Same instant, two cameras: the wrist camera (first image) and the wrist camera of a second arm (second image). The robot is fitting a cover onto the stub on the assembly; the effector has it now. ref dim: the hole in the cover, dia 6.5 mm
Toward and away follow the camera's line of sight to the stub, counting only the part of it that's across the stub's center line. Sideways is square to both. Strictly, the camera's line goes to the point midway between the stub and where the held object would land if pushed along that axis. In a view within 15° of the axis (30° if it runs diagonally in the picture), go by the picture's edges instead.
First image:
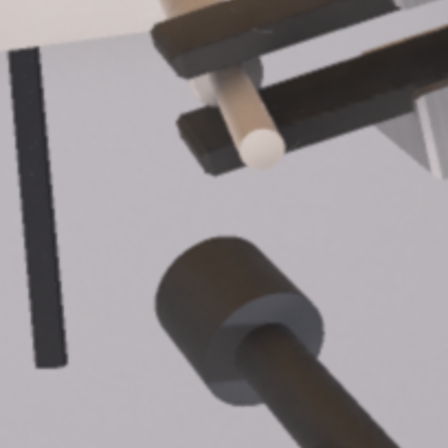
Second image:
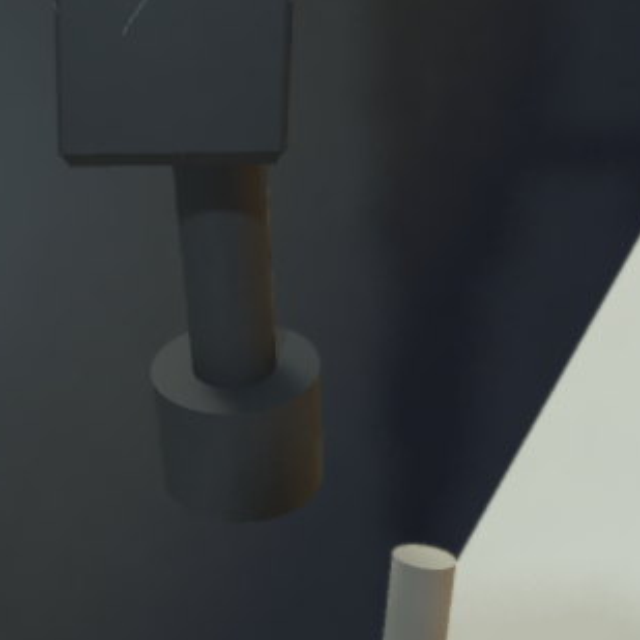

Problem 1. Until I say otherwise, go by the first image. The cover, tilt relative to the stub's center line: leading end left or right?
Left
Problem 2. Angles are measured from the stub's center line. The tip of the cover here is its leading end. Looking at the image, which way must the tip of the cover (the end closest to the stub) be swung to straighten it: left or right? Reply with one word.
right
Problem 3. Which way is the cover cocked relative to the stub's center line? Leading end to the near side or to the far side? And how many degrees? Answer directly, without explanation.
Near side, 13°
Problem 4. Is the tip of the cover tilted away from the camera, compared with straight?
No
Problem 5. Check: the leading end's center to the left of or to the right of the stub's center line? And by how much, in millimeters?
Left, 13.0 mm
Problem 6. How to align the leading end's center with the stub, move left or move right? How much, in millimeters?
Right, 13.0 mm
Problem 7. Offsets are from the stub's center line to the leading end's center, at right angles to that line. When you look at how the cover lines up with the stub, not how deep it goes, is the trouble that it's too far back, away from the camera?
Yes
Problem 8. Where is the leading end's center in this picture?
(210, 288)
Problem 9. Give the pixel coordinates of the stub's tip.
(262, 149)
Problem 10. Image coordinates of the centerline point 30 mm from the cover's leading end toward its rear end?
(333, 430)
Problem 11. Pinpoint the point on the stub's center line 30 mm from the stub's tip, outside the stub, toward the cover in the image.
(309, 248)
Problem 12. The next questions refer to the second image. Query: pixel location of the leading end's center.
(241, 472)
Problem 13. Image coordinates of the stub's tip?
(424, 556)
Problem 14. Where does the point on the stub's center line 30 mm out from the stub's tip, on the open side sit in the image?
(457, 267)
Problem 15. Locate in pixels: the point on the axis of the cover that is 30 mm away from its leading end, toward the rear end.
(223, 233)
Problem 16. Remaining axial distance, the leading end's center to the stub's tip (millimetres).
4.8 mm
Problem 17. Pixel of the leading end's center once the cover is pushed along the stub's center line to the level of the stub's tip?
(238, 513)
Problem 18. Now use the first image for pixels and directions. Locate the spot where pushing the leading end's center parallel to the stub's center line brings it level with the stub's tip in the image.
(206, 272)
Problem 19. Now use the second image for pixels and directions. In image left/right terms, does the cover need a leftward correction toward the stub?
No
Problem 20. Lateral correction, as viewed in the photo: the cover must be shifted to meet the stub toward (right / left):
Right
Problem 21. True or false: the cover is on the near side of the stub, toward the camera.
False
